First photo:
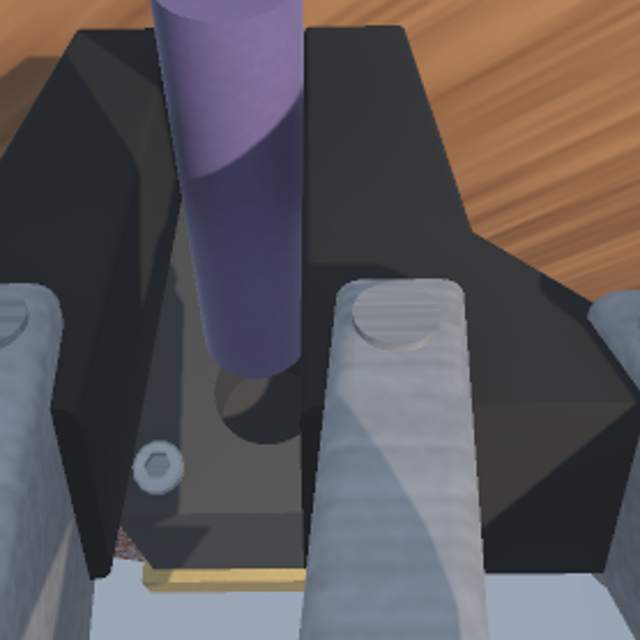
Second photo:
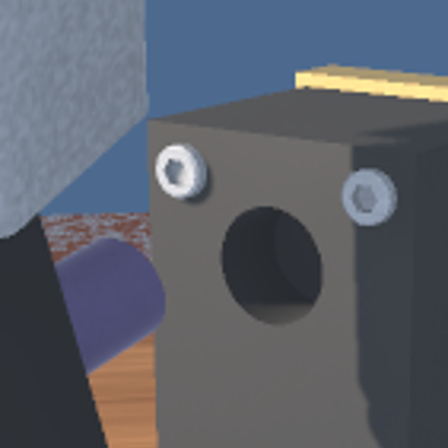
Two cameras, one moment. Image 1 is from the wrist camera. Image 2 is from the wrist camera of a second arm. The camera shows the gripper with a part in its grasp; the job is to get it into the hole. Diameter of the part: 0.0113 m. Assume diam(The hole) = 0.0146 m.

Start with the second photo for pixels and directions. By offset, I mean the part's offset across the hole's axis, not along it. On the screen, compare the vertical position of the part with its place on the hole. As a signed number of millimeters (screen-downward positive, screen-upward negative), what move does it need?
+3.3 mm
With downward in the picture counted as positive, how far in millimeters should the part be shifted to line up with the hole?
+3.3 mm
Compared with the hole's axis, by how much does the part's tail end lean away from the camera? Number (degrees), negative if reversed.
+4
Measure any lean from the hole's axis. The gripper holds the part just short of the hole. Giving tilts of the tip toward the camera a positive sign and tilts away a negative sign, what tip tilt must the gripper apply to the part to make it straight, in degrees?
-4°
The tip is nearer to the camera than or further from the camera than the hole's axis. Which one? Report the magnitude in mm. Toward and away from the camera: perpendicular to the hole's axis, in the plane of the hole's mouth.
1.3 mm nearer
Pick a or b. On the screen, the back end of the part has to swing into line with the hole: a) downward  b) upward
b
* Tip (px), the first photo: [257, 331]
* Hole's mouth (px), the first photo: [268, 390]
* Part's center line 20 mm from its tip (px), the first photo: [246, 215]
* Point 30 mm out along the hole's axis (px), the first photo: [255, 295]
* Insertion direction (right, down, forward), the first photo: [0.00, 0.58, 0.82]
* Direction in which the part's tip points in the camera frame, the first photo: [0.00, 0.70, 0.71]
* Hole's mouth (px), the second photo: [271, 266]
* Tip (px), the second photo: [121, 288]
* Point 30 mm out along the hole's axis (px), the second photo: [114, 324]
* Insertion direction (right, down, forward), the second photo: [0.48, -0.30, 0.83]
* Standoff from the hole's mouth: 28.4 mm
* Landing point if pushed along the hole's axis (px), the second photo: [269, 237]
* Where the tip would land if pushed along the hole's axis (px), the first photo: [269, 416]
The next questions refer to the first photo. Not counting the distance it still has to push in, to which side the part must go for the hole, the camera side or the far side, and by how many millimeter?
To the far side, 3.5 mm.
